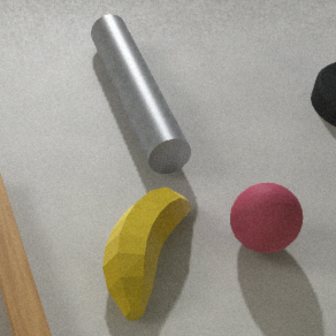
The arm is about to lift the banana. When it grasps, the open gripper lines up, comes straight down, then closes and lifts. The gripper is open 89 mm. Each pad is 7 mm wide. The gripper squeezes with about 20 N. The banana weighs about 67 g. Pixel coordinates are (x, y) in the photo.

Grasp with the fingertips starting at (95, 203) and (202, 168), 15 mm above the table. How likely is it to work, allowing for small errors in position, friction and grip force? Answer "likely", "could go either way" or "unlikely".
unlikely
